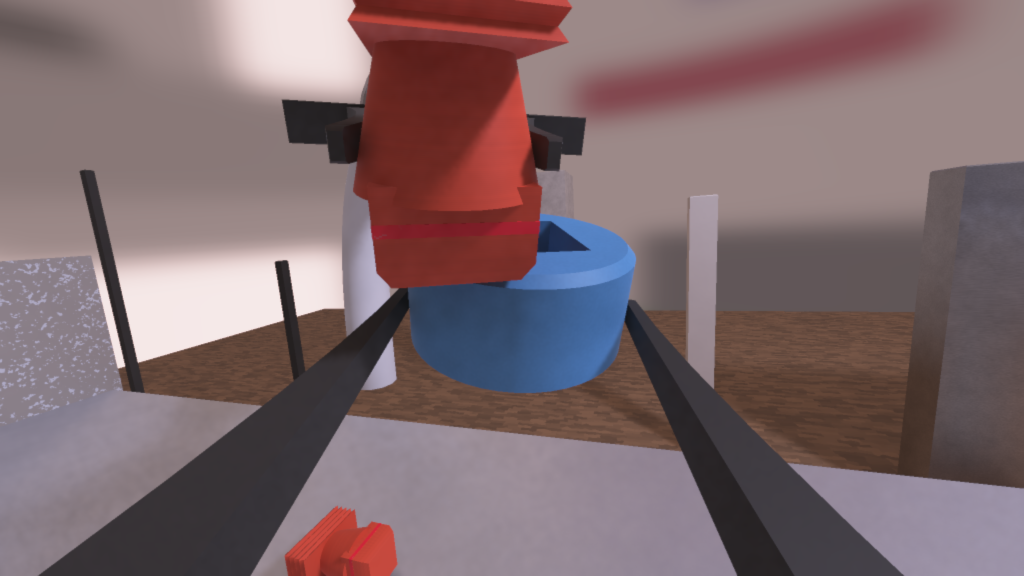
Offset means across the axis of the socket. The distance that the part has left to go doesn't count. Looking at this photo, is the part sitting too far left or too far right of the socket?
It's sitting too far left.
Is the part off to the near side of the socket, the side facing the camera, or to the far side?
near
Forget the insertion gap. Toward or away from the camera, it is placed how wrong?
Too much toward the camera
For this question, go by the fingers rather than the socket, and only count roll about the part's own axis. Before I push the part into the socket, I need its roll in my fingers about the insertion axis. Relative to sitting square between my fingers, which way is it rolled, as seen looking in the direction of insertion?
Counterclockwise
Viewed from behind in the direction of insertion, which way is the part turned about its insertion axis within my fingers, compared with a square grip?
Anticlockwise
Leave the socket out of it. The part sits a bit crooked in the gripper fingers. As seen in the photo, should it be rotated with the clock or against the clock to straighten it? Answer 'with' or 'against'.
with
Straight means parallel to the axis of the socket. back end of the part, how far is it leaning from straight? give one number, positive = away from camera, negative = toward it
-2°
